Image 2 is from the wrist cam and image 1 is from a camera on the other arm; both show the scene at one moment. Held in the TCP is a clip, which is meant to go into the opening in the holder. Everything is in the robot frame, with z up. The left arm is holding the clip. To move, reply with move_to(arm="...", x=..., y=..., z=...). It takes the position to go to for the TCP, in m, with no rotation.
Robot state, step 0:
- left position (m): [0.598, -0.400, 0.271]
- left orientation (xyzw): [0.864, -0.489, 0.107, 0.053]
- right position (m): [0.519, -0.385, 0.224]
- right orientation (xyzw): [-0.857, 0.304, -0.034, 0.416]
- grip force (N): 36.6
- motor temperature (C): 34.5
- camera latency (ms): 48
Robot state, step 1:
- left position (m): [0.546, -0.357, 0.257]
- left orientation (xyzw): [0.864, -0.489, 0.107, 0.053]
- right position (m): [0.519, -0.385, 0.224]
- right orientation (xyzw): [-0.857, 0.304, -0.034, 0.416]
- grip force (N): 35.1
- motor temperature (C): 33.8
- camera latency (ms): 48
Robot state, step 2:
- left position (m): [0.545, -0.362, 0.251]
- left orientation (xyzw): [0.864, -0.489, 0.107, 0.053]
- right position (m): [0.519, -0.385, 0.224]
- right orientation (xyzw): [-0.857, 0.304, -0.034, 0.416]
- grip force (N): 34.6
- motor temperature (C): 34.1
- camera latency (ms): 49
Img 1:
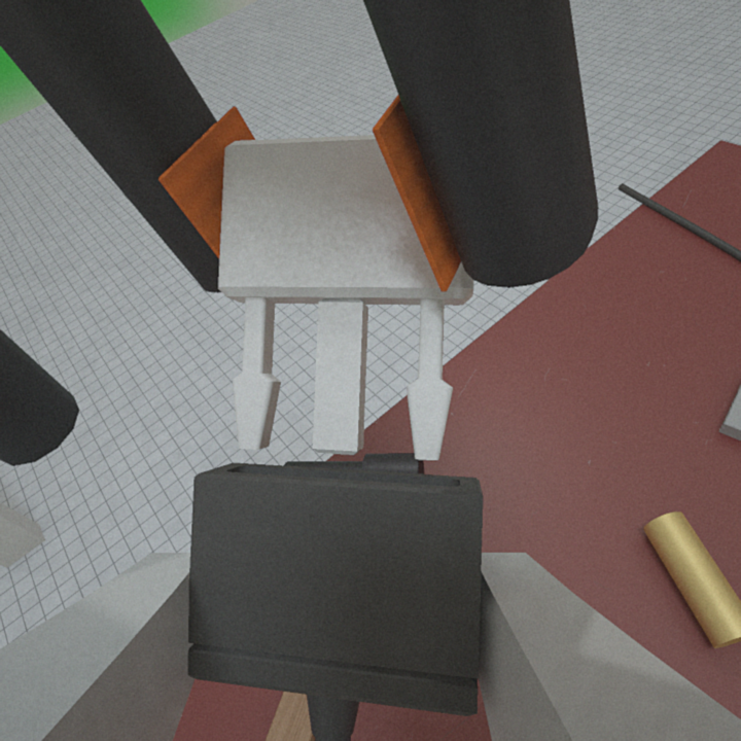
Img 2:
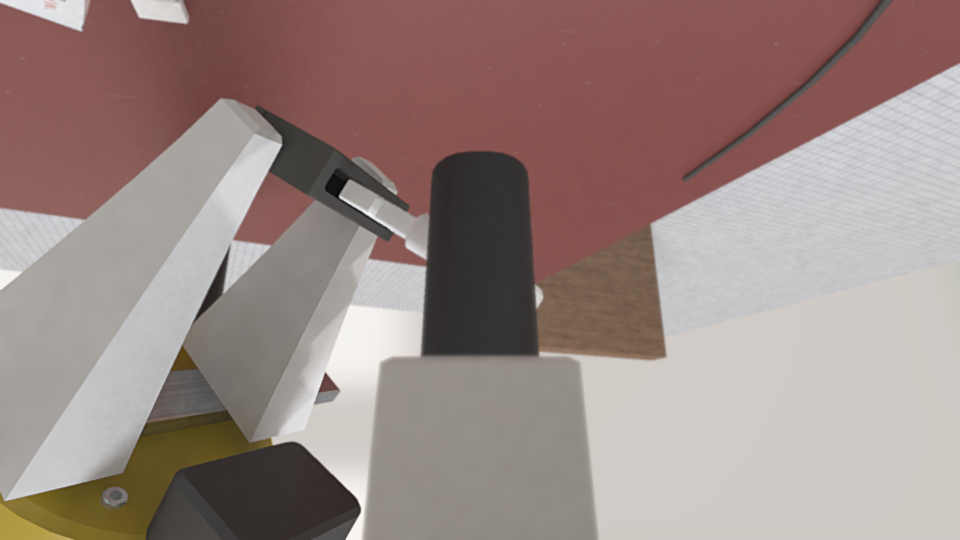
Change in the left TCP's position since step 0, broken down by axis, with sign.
[-0.053, 0.038, -0.020]

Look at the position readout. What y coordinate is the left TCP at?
-0.362 m

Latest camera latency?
49 ms

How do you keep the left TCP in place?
move_to(arm="left", x=0.545, y=-0.362, z=0.251)
